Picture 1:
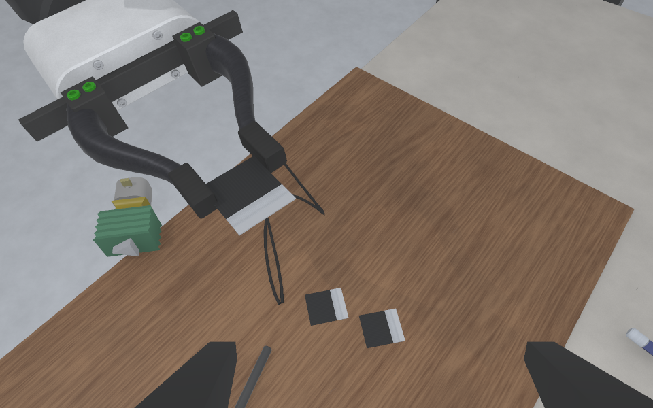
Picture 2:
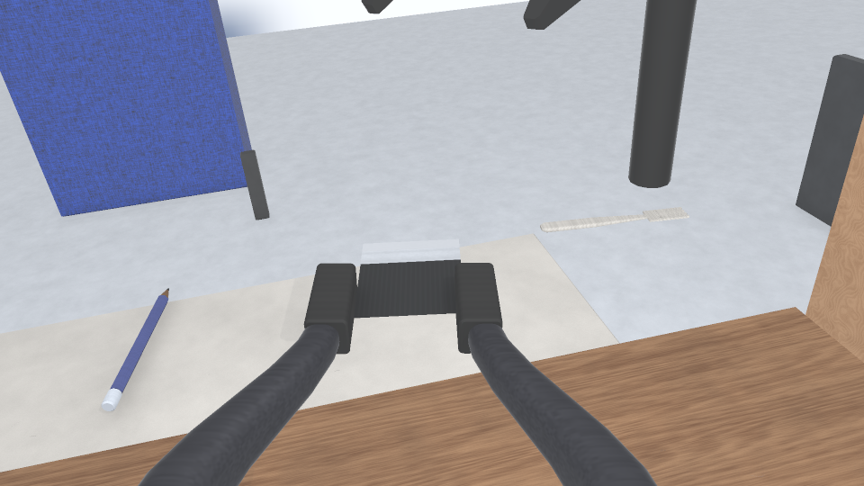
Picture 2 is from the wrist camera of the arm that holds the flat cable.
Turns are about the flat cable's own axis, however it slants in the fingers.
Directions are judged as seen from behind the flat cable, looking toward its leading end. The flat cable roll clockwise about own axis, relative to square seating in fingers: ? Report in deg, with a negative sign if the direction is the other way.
-3
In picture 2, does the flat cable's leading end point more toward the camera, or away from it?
away
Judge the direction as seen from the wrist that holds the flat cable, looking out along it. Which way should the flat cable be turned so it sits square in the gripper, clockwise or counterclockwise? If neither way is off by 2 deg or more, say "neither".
clockwise
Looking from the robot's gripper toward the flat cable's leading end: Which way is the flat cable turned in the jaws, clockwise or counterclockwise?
counterclockwise
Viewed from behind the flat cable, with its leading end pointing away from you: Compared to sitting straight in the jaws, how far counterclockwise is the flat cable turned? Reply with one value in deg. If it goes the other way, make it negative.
3
